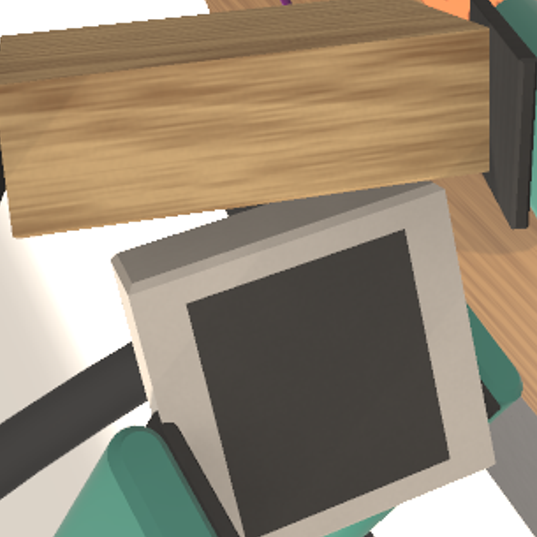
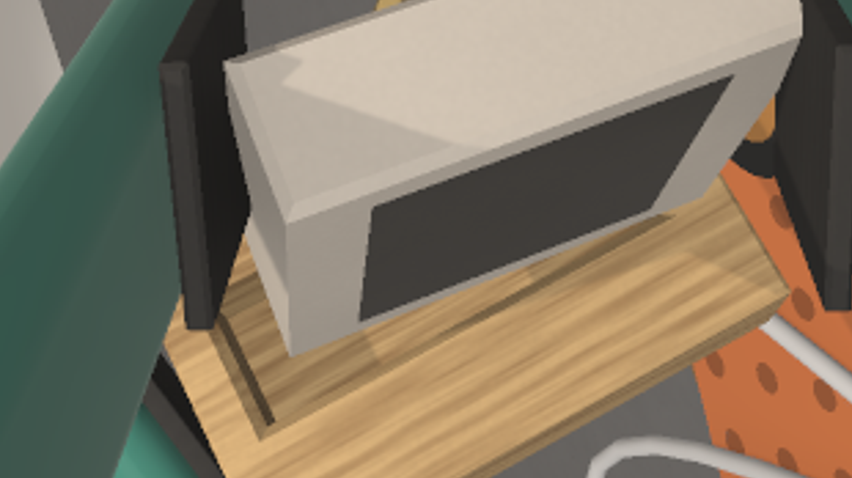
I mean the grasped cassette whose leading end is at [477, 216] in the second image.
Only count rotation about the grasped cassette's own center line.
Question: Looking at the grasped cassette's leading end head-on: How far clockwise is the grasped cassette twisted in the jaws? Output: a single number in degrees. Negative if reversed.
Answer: 21.7

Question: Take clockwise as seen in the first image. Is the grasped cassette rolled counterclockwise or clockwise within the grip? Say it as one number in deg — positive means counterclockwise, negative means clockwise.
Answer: -21.7

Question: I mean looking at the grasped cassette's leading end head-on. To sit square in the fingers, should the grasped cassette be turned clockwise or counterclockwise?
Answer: counterclockwise

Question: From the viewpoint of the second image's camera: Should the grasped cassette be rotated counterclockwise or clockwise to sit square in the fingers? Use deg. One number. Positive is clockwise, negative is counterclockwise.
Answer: 21.7
